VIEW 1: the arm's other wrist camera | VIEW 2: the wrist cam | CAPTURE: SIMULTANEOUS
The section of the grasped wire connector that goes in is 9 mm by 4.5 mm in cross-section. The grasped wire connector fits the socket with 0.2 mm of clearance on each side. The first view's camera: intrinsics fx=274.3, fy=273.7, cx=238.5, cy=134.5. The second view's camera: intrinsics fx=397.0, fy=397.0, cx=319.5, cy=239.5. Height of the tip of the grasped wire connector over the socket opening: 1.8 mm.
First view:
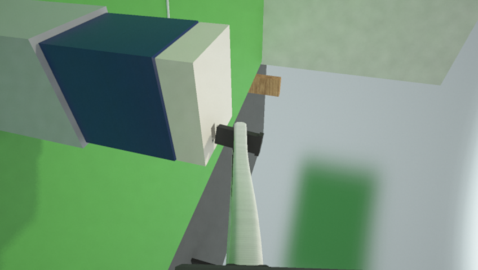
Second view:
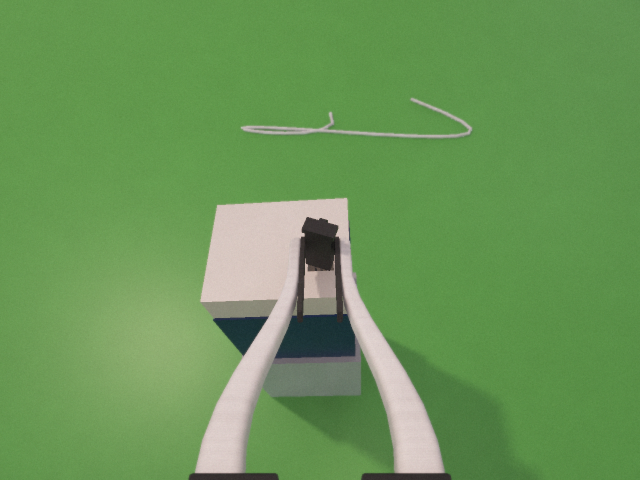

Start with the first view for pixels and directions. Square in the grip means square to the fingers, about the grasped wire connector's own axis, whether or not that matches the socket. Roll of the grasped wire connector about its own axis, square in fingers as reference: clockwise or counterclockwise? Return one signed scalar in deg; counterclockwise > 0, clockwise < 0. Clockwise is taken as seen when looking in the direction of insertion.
-19

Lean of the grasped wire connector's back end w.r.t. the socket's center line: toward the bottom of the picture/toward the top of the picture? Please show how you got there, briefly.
Tip at [216, 133]
20 mm back along its center line: [256, 143]
If it were straight, that would be at [256, 140]
The difference has a component of 2.7 px toward the bottom of the picture
At about 2.09 px/mm, that's 2.7 / 2.09 = 1.3 mm
Its back end leans asin(1.3 / 20) = 4° that way, so its tip points toward the top of the picture
So: down

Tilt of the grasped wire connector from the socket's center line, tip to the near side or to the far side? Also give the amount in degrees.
near side, 3 deg

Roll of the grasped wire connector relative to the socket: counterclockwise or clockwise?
clockwise
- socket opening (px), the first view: [213, 132]
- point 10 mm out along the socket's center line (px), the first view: [232, 136]
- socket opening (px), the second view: [320, 264]
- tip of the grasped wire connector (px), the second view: [320, 262]
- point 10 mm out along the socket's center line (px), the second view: [318, 250]
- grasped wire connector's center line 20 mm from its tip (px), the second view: [320, 231]
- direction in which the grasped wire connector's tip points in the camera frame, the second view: [0.00, 0.54, 0.84]
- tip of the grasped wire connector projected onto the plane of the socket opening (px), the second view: [320, 265]
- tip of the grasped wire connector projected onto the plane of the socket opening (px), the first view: [213, 132]
